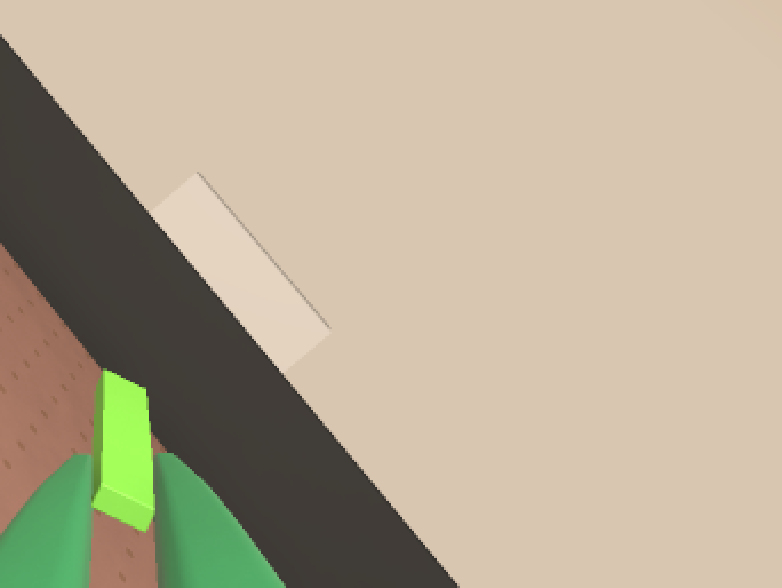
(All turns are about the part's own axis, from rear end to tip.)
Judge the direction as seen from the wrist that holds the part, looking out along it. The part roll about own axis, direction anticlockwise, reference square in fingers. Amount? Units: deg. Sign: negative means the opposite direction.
-27
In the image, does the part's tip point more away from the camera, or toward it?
Away
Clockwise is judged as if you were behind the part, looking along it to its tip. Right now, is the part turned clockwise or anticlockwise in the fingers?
Clockwise
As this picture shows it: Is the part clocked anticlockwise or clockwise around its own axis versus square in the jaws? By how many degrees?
Clockwise, 27°
